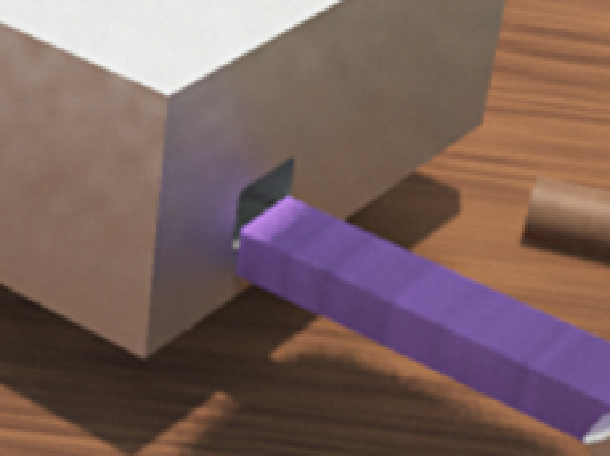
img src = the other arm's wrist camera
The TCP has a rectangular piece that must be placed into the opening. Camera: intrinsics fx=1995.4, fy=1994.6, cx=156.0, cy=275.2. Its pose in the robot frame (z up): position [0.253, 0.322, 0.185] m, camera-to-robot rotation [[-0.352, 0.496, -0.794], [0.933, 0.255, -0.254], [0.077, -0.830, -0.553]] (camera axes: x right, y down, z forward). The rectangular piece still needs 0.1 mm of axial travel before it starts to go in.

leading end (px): (263, 235)
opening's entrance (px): (264, 202)
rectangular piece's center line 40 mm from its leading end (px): (560, 375)
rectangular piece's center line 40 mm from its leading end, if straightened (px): (560, 375)
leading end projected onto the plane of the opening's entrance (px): (262, 235)
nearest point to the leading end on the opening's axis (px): (265, 203)

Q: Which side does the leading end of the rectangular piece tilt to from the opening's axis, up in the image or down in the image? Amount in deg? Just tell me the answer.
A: 0°

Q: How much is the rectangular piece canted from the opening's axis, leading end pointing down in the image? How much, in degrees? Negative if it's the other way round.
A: 0

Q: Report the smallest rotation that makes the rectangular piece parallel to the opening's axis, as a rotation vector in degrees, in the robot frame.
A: [0, 0, 0]

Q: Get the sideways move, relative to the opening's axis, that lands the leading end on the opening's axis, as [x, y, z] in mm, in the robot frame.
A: [0.5, -0.2, 4.8]

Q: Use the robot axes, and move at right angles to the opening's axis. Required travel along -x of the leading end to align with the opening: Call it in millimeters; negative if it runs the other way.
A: -0.5

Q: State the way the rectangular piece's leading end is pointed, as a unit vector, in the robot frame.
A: [-0.29, -0.96, 0.00]

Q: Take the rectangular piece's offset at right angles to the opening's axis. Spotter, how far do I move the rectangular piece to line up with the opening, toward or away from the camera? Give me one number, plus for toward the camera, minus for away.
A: +3.3 mm

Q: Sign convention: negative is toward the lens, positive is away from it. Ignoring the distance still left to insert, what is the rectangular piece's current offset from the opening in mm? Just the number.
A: 3.3
